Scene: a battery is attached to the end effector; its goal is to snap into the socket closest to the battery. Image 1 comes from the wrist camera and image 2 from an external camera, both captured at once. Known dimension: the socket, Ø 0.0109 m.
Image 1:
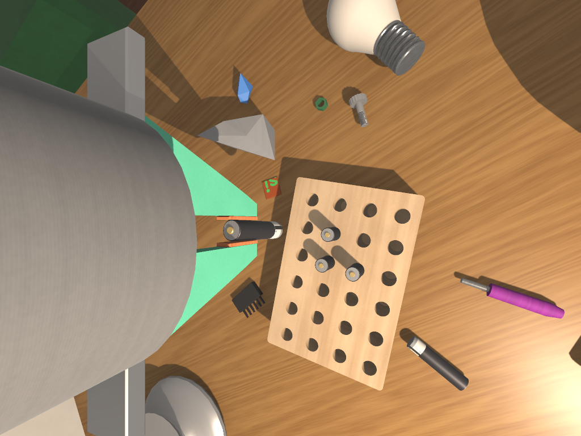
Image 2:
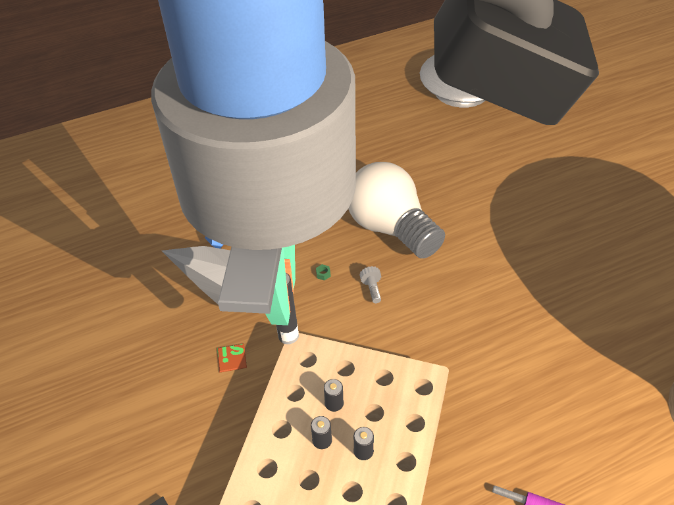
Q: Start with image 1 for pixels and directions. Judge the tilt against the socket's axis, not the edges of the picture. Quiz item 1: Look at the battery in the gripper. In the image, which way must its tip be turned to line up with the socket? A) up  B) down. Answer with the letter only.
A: A

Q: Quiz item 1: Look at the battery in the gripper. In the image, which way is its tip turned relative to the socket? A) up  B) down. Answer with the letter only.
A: B

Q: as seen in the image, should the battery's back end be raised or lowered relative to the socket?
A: it should be lowered.
